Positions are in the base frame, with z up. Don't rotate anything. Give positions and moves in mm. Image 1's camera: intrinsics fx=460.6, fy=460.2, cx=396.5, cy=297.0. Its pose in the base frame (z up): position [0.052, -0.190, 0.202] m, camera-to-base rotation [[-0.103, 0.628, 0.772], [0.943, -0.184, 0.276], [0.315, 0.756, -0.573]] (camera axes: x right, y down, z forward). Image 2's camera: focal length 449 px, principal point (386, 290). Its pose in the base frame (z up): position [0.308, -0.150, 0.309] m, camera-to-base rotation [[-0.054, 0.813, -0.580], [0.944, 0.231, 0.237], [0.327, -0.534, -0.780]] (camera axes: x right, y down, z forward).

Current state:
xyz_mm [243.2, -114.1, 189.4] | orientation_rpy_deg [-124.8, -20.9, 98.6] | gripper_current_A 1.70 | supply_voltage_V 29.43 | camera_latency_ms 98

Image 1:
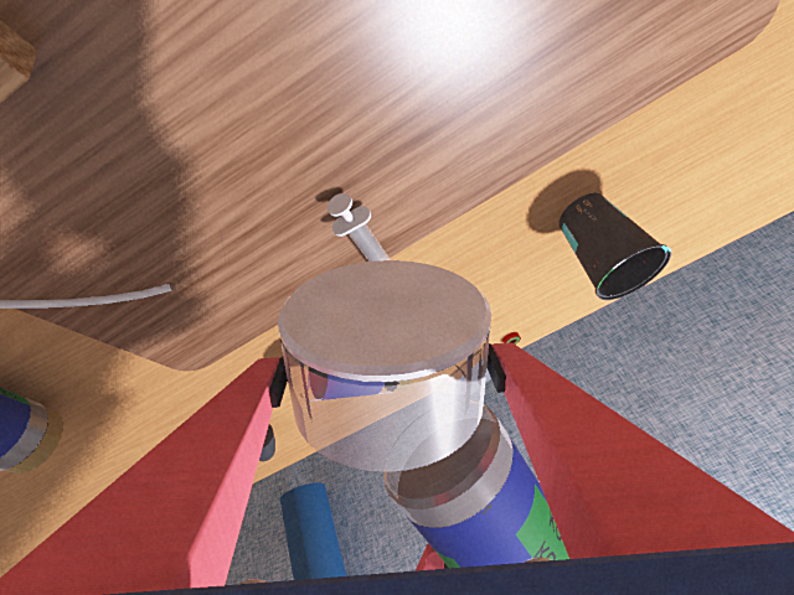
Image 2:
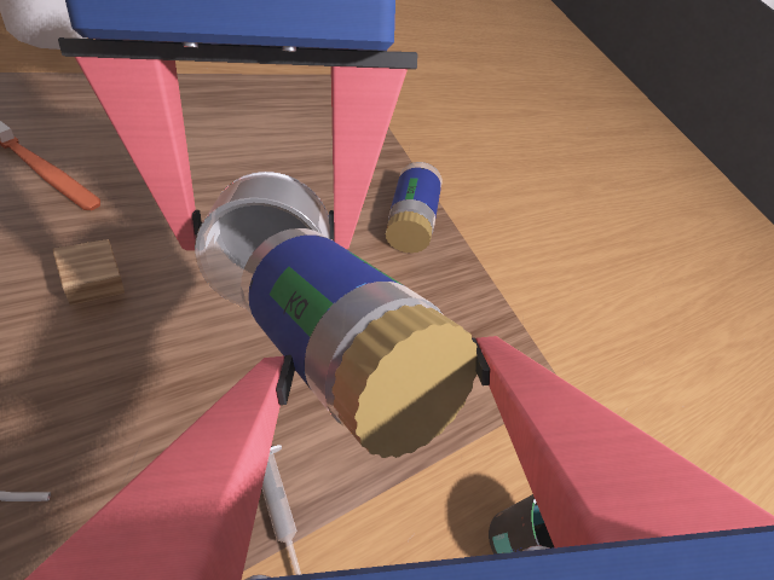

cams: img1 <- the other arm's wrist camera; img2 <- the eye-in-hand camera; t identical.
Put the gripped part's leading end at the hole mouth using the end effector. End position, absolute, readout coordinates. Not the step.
[226.8, -128.0, 175.2]
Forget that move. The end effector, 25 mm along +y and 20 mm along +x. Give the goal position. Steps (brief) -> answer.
Now at [243.2, -114.1, 189.4]
Move by [20.0, 25.0, 0.0]
x: 243.2 + 20.0 = 263.2
y: -114.1 + 25.0 = -89.1
z: 189.4 + 0.0 = 189.4
So: [263.2, -89.1, 189.4]
